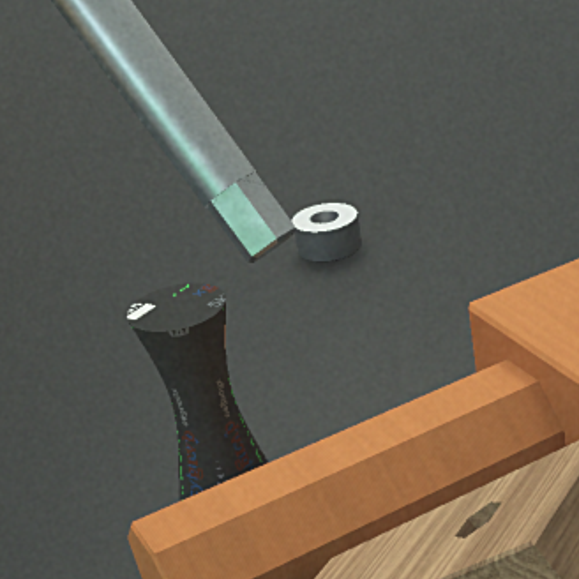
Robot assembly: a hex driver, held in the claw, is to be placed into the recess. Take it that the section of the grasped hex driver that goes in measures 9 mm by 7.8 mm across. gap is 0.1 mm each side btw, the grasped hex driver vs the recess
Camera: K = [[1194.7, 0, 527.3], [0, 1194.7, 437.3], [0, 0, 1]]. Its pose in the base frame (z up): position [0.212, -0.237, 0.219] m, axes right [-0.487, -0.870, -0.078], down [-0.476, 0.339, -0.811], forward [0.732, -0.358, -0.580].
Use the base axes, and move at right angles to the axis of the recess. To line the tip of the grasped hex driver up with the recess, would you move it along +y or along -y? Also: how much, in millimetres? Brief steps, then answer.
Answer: Move right ≈ -2.4 mm, along [-0.02, -0.91, 0.42]
Move to the far side ≈ -2.2 mm, along [0.88, -0.22, -0.43]
y: -2.4 × -0.91 + -2.2 × -0.22 = 2.7 mm
Answer: +y, 2.7 mm
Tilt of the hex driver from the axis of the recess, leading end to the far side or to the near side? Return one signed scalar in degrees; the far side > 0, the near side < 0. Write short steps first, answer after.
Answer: Leading end at (273, 247)
30 mm back along its center line: (143, 70)
If it were straight, that would be at (131, 75)
The difference has a component of 2.4 px to the far side
At about 1.33 px/mm, that's 2.4 / 1.33 = 1.8 mm
Its back end leans asin(1.8 / 30) = 3° that way, so its leading end points to the near side
Answer: -3
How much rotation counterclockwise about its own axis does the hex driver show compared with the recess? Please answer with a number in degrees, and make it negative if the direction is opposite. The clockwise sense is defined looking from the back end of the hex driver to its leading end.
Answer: 0
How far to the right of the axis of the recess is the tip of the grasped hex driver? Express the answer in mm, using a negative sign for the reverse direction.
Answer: 2.4
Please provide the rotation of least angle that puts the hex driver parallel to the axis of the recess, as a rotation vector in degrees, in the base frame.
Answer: [-3, -2, 3]
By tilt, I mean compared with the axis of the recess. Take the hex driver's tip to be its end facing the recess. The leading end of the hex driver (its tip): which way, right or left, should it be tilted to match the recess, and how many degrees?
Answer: Right, 3°
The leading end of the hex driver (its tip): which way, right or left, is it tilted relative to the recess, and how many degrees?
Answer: Left, 3°
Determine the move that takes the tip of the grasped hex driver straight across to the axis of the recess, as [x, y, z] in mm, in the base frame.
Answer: [-1.9, 2.6, -0.1]
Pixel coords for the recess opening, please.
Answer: (478, 519)
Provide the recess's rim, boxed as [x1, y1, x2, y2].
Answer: [455, 501, 500, 538]
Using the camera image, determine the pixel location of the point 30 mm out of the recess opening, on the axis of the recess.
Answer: (352, 368)
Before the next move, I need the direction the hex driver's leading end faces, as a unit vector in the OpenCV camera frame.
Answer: [0.57, 0.80, 0.18]
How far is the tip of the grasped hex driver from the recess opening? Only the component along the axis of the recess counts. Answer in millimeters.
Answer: 50.5 mm
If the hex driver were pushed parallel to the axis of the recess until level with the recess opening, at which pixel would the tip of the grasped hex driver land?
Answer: (487, 506)
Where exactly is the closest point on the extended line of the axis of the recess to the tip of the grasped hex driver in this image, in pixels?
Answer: (260, 258)
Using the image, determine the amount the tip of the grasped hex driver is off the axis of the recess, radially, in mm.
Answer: 3.2 mm
